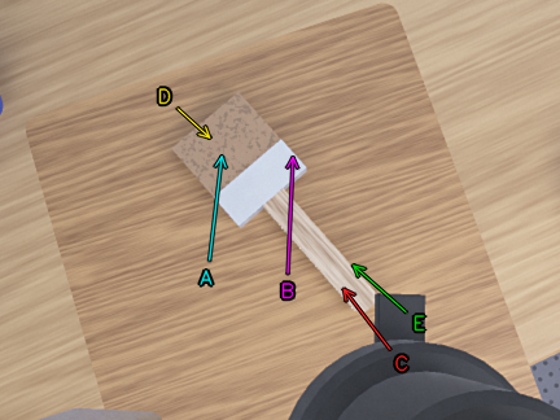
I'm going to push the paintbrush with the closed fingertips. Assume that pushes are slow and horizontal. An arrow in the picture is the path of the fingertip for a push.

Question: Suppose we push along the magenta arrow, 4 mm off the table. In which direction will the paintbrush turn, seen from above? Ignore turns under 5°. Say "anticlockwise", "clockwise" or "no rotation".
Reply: anticlockwise
